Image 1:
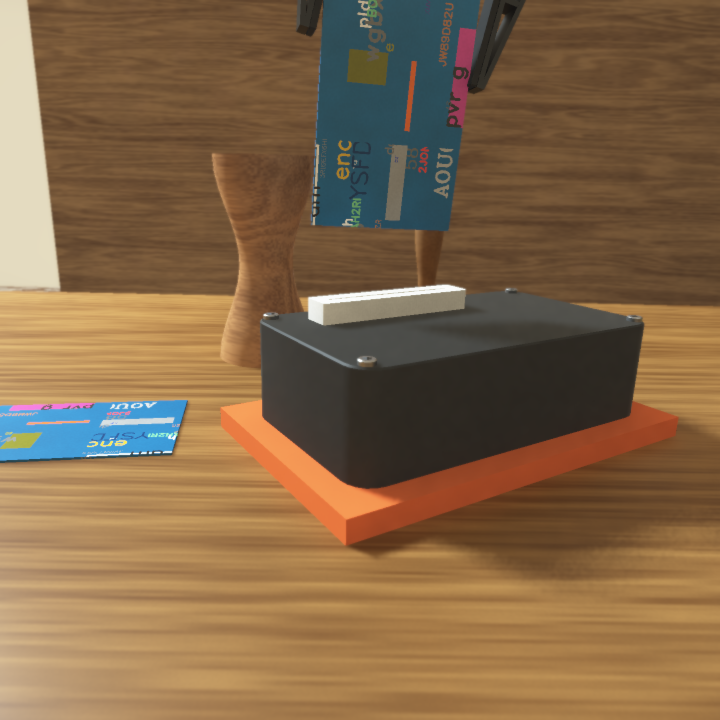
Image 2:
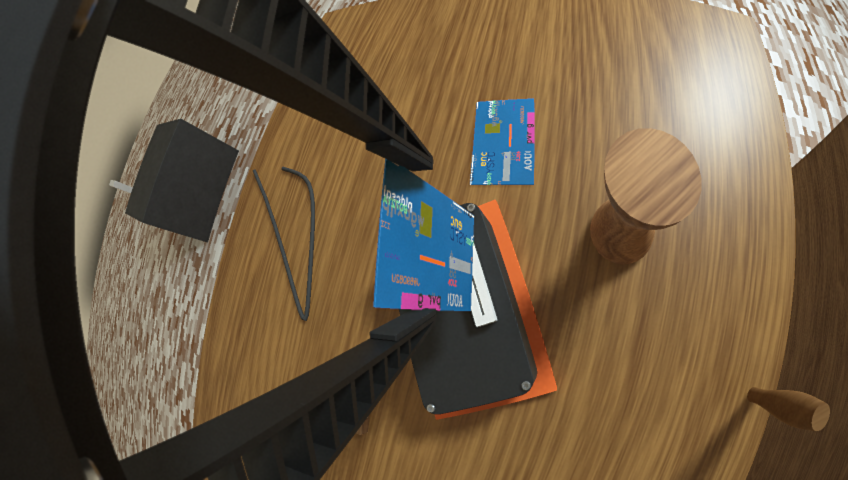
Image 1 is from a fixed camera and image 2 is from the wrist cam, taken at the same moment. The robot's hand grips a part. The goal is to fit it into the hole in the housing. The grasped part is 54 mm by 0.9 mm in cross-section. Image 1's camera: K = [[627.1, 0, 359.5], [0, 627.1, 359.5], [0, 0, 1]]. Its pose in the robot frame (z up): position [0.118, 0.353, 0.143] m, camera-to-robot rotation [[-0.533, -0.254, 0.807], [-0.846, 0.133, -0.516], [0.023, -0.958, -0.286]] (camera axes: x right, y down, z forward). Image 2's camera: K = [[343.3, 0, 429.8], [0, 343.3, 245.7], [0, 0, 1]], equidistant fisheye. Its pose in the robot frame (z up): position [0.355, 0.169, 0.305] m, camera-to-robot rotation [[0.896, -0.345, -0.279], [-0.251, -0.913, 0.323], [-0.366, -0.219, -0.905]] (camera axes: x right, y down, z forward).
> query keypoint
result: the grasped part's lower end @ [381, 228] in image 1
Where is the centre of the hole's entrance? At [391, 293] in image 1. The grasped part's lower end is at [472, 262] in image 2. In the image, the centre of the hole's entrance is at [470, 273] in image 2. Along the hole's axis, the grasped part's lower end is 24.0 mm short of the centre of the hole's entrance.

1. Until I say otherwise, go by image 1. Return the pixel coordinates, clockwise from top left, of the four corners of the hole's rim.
[330, 298], [443, 288], [445, 288], [332, 299]

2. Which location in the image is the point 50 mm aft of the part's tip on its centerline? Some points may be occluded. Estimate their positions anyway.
[395, 85]

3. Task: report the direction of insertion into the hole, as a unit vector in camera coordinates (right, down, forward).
[-0.02, 0.96, 0.29]

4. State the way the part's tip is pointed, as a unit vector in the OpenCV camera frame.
[-0.08, 0.92, 0.38]

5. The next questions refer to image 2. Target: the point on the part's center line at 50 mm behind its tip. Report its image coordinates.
[429, 246]

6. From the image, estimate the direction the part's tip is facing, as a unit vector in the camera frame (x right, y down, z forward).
[0.47, 0.18, 0.86]

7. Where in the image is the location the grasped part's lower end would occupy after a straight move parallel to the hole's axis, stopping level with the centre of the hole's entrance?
[481, 269]

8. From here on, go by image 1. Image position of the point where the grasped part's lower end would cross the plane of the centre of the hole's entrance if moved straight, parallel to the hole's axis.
[379, 290]

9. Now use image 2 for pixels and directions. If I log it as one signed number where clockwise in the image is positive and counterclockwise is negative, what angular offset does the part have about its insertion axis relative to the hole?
20°

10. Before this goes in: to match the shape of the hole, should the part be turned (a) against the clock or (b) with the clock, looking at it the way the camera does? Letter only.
a

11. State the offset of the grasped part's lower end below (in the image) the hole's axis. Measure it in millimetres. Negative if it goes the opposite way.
-2.4

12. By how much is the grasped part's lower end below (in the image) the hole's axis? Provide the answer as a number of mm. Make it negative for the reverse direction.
-2.4

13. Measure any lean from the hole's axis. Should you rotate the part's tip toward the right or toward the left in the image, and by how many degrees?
Toward the left, 7°

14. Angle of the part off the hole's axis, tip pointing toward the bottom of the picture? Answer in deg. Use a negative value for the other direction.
-2

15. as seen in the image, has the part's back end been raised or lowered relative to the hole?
it's been lowered.
